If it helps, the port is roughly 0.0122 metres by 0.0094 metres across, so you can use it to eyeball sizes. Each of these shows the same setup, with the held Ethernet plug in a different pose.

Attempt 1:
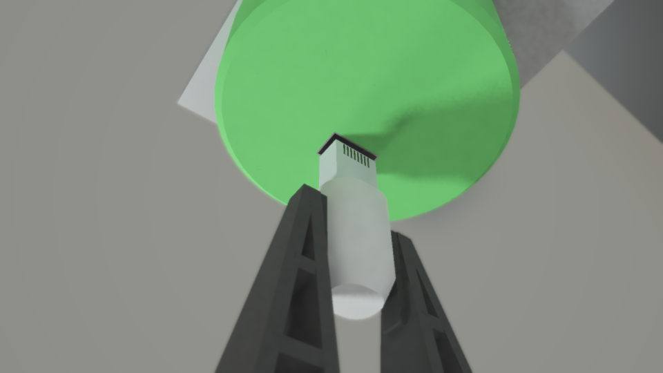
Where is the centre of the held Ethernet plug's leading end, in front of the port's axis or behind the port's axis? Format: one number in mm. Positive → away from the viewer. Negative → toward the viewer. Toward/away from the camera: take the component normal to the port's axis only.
0.1
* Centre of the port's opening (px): [347, 154]
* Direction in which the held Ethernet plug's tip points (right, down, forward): [0.00, -0.69, 0.73]

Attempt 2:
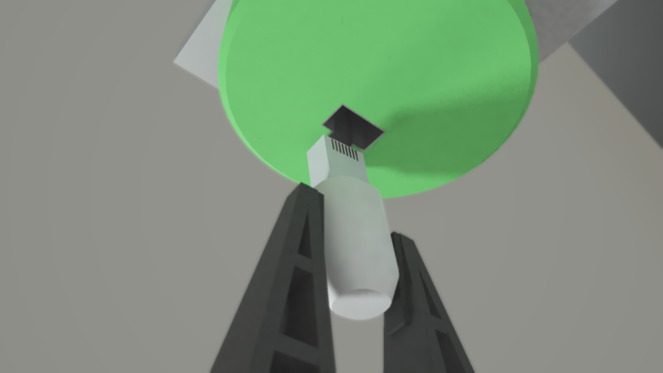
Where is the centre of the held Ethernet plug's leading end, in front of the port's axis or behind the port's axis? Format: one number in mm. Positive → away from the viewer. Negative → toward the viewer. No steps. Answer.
5.8
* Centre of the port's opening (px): [353, 128]
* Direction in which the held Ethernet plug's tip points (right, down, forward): [-0.11, -0.74, 0.66]

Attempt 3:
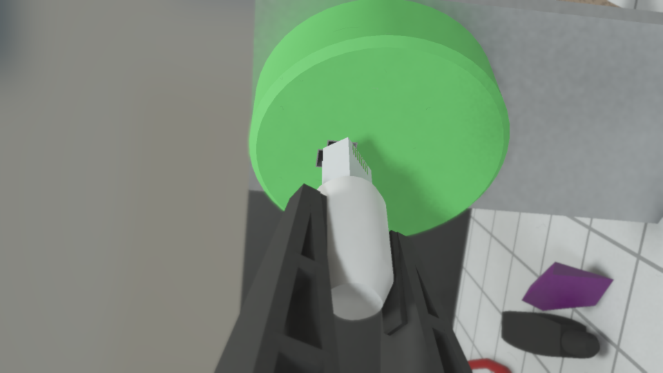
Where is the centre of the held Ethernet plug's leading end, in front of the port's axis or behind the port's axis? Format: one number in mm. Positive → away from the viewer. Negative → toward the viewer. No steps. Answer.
-12.0
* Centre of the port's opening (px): [339, 160]
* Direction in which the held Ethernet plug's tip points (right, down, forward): [0.00, -0.69, 0.73]

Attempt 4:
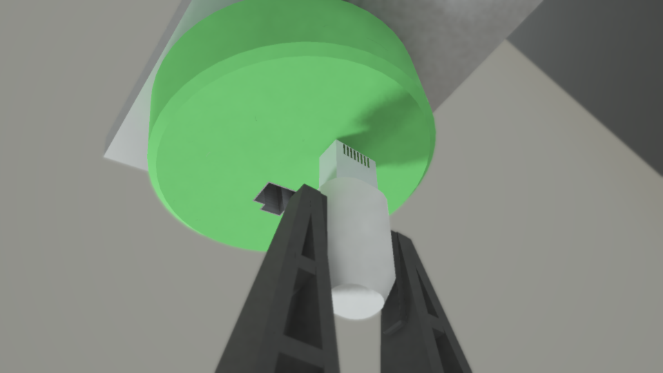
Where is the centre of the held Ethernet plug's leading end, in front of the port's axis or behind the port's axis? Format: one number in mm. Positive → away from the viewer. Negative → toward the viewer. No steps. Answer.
-11.0
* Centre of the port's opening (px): [282, 198]
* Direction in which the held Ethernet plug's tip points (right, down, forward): [0.00, -0.69, 0.73]

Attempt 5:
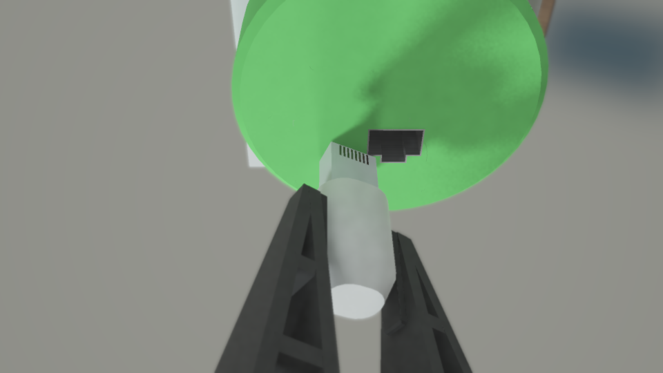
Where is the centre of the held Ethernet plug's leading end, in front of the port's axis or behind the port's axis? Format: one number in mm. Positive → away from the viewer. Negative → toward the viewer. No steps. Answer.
3.4
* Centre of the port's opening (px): [395, 142]
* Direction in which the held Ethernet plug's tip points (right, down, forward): [0.00, -0.69, 0.73]

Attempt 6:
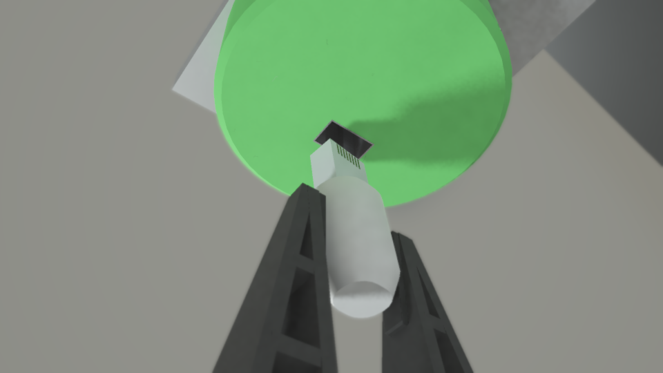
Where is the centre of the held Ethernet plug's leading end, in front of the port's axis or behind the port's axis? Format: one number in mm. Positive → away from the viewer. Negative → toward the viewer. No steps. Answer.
0.0
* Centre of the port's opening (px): [343, 142]
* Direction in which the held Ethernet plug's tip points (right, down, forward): [-0.10, -0.68, 0.73]

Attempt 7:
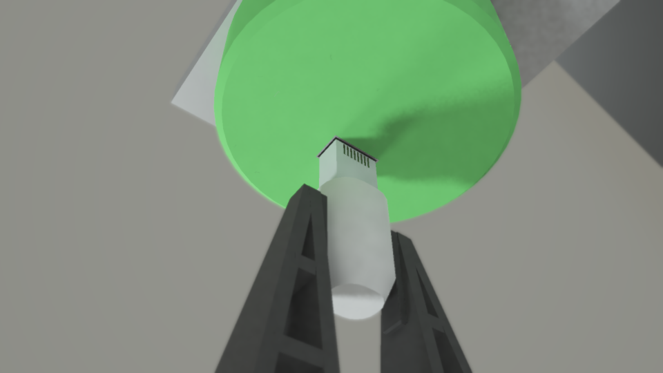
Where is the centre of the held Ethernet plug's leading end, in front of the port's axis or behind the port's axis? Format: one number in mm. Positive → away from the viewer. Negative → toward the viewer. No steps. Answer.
0.0
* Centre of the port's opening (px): [347, 158]
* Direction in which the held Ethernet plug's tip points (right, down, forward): [0.00, -0.69, 0.73]

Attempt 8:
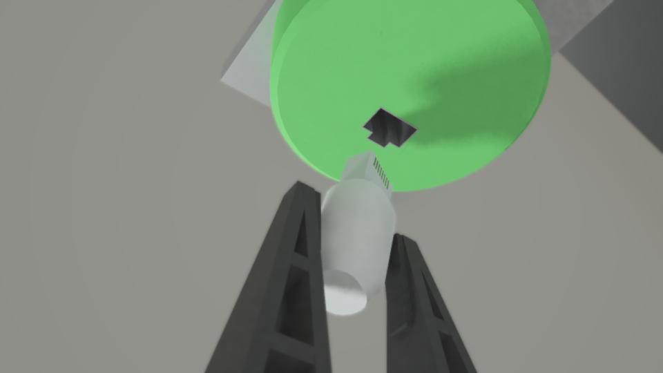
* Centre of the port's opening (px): [390, 128]
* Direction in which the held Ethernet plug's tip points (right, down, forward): [0.20, -0.57, 0.80]
